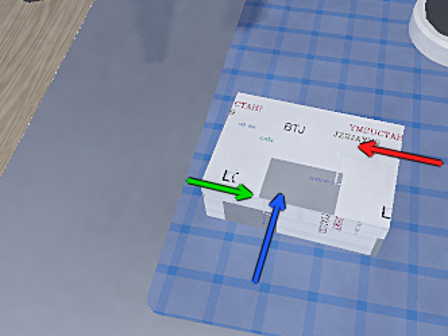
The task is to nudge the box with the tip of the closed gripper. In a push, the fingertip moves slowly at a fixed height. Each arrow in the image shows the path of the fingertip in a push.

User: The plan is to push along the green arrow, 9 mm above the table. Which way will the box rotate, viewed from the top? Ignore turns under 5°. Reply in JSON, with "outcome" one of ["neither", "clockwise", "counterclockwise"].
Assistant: {"outcome": "counterclockwise"}
